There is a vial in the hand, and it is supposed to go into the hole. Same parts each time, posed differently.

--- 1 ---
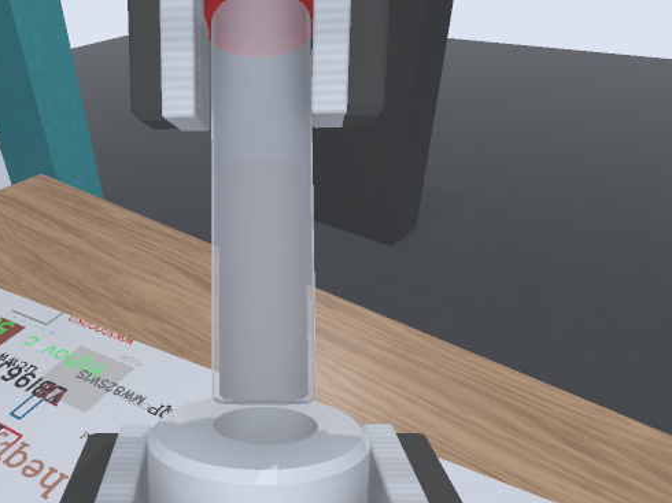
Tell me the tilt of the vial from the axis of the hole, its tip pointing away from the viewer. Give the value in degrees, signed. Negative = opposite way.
-15
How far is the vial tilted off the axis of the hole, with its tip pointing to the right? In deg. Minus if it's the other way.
1
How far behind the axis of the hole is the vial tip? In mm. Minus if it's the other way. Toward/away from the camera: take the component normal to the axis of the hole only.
-2
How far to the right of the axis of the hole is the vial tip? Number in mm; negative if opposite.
0
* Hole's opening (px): [265, 424]
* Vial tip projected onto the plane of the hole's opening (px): [263, 427]
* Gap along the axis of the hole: 6 mm

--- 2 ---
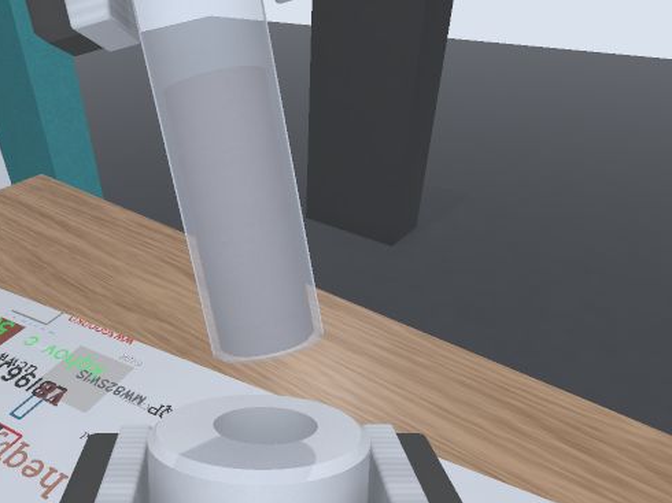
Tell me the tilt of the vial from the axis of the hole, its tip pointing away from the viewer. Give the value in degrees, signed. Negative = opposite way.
3
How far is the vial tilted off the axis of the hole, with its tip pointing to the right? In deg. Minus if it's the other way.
12
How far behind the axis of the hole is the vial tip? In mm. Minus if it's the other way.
-8
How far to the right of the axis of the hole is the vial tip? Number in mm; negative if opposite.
0
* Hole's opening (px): [265, 424]
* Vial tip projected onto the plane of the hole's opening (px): [267, 437]
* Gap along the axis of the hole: 20 mm

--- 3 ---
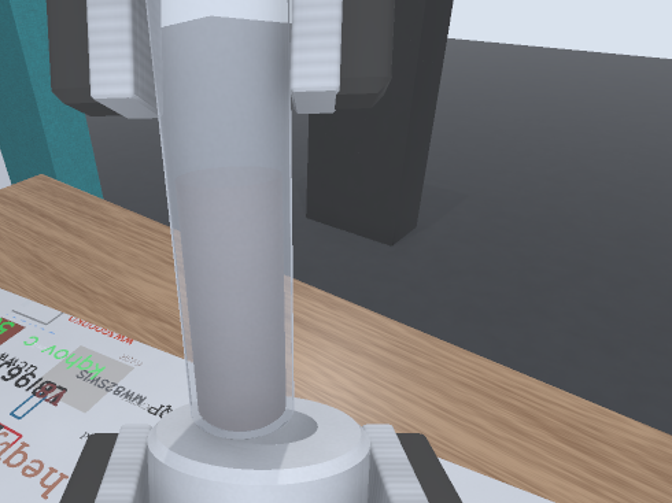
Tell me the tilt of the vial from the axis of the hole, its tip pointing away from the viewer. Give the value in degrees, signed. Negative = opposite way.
15
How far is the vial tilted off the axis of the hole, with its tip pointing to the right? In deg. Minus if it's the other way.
3
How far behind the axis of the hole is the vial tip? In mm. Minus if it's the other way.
-2
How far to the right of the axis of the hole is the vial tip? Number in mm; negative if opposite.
-5
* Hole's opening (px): [265, 424]
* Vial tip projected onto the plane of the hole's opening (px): [242, 426]
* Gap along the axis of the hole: 4 mm

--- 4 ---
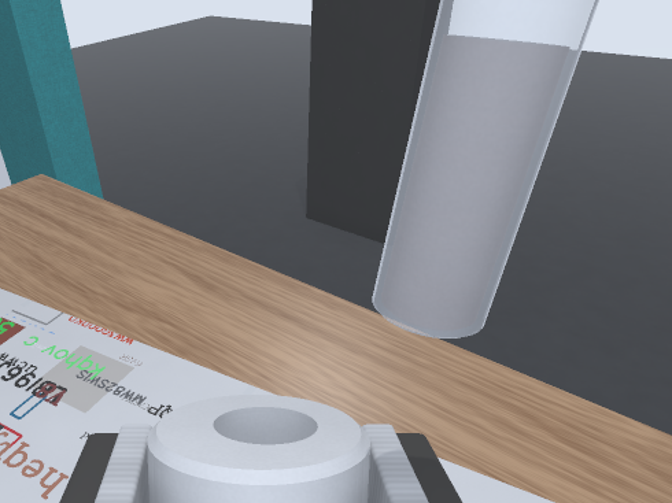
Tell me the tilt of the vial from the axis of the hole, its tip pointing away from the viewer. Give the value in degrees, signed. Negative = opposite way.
18
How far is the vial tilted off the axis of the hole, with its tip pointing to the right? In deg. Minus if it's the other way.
-8
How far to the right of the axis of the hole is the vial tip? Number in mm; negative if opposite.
34
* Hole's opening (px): [265, 424]
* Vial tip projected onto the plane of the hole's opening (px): [418, 429]
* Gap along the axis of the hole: 26 mm

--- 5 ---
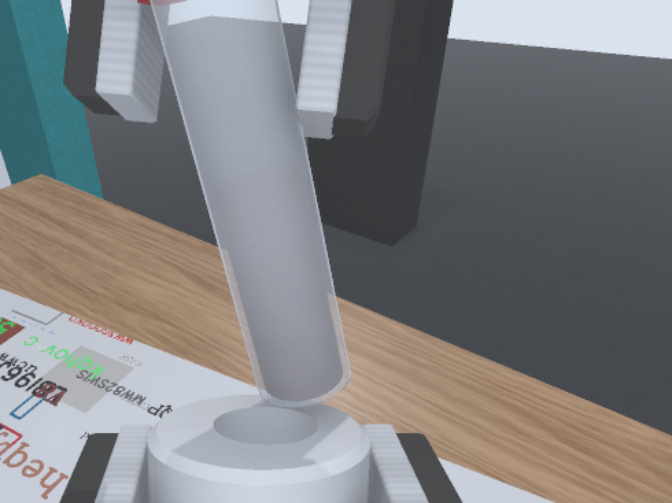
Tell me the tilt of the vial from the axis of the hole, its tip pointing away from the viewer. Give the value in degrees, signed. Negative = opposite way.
14
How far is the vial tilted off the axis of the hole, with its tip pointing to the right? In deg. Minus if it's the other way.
13
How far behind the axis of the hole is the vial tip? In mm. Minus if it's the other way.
13
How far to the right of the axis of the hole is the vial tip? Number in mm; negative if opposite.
9
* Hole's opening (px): [265, 424]
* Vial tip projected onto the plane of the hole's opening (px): [304, 406]
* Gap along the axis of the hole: 6 mm

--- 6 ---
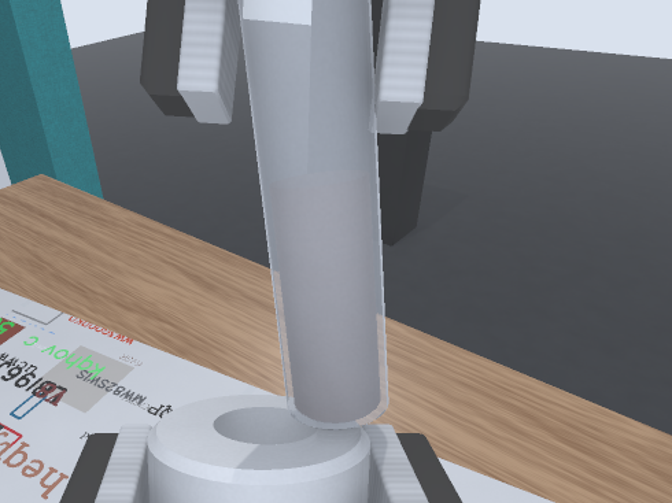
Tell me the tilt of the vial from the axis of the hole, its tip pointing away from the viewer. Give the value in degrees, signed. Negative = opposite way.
12
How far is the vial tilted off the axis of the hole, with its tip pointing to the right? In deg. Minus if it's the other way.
7
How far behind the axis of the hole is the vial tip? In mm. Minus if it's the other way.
5
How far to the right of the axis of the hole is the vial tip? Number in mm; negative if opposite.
16
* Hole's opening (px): [265, 424]
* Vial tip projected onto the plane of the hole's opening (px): [336, 419]
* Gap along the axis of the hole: 3 mm

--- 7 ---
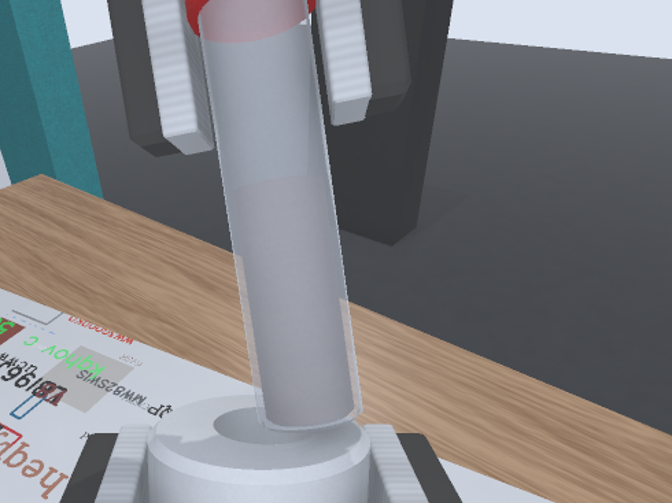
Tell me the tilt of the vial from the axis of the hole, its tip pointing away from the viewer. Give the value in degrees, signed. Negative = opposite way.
-5
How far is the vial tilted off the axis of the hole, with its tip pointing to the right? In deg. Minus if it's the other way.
9
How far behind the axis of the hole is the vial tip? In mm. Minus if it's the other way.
-1
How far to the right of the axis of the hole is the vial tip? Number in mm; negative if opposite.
10
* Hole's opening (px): [265, 424]
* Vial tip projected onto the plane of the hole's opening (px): [310, 427]
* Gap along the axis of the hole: 2 mm

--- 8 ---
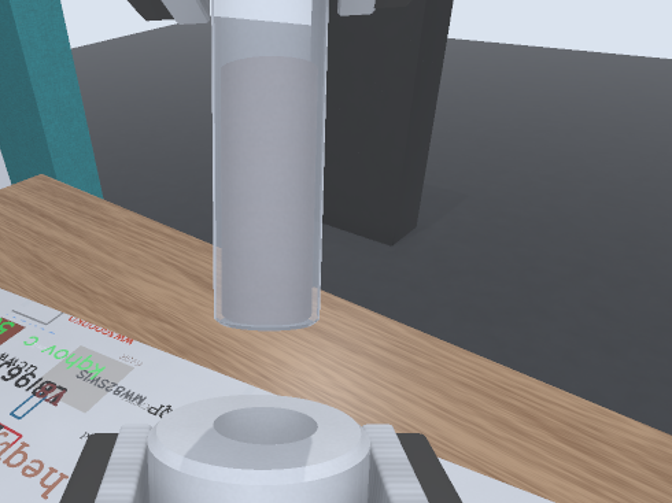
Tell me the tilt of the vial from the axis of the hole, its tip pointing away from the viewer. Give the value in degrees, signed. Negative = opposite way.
0
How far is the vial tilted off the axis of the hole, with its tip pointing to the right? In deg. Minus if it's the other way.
0
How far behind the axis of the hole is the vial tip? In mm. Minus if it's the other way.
0
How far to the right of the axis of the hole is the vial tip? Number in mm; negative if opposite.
0
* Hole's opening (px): [265, 424]
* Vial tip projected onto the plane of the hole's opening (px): [265, 424]
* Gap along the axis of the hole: 24 mm
